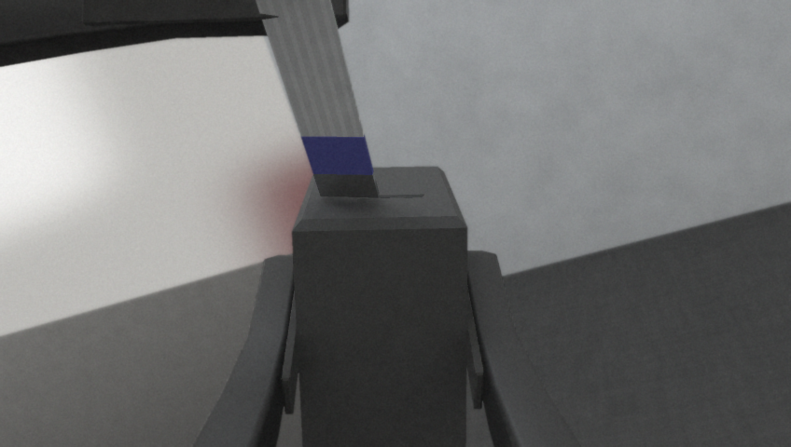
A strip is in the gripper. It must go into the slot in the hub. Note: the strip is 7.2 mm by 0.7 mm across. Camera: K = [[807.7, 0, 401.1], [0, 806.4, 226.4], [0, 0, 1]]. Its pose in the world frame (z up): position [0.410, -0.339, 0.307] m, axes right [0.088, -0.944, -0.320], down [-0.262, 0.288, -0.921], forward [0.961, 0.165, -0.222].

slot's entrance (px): [391, 196]
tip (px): [349, 195]
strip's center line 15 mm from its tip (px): [322, 101]
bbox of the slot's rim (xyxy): [359, 194, 423, 198]
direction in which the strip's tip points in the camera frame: [0.14, 0.63, 0.76]
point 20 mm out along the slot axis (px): [388, 27]
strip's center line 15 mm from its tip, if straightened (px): [345, 68]
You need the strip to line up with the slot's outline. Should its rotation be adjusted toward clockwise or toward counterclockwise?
It should be adjusted toward counterclockwise.
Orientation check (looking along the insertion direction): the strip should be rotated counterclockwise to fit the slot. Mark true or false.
True
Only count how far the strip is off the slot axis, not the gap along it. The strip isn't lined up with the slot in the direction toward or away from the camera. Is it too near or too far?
Too near
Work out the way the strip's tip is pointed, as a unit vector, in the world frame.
[0.58, 0.17, -0.80]
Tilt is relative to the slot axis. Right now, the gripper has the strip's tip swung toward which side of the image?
Right
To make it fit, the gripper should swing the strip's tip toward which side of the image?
Left
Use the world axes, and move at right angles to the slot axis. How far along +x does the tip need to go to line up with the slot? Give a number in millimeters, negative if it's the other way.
1.6
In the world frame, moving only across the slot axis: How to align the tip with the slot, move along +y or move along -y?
-y
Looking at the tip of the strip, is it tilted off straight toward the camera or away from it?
Away
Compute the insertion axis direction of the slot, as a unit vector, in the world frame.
[0.00, 0.31, -0.95]
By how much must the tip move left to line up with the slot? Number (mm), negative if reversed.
-5.0
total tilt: 36 degrees
